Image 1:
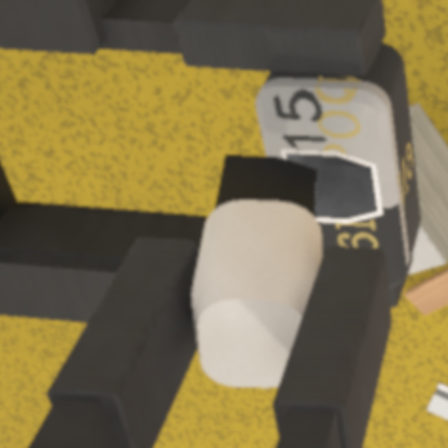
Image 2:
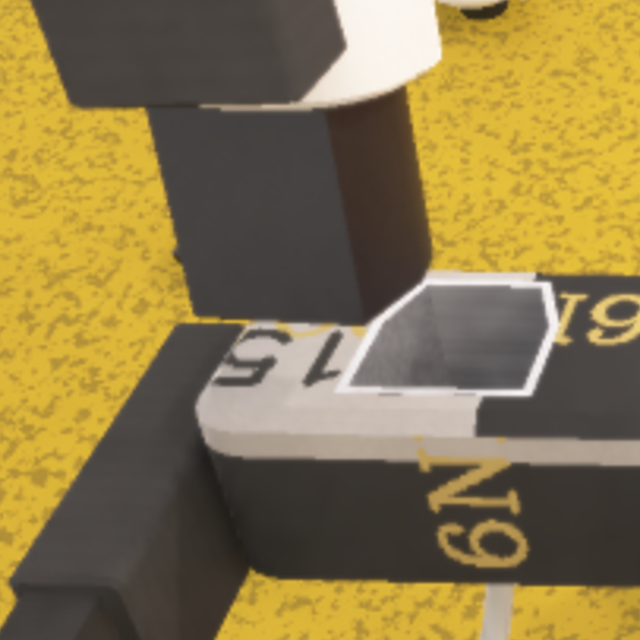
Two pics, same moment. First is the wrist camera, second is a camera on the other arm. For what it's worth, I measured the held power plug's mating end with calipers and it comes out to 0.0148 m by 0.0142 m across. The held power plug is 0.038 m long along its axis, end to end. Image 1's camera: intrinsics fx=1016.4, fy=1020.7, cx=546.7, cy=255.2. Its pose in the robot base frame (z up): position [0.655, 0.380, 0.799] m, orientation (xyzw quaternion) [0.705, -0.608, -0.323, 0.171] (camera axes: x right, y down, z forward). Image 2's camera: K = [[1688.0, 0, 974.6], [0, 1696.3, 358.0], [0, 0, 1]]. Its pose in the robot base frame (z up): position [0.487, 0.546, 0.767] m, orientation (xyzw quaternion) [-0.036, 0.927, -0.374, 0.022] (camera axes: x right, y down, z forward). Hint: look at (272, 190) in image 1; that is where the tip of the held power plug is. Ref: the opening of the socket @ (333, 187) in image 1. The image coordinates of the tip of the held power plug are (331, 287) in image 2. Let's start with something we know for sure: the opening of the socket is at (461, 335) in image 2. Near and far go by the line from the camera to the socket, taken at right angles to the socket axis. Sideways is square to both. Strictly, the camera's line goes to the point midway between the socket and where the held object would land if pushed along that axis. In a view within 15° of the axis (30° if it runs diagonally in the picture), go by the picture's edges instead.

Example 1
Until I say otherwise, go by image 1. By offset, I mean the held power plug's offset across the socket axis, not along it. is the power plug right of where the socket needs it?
no
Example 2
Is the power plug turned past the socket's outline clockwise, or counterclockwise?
clockwise
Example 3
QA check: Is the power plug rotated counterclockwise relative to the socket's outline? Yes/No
No
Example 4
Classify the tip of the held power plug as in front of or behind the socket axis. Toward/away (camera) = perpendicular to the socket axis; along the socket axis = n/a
in front
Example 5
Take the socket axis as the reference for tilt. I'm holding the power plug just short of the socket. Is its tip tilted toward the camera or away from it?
Away from the camera.
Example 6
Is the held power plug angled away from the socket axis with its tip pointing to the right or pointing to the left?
left
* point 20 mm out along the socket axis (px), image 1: (306, 261)
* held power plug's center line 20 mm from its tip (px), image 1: (262, 265)
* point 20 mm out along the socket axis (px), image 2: (416, 126)
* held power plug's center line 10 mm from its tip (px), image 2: (307, 164)
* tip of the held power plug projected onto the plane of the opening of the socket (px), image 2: (357, 386)
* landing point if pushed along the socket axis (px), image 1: (287, 157)
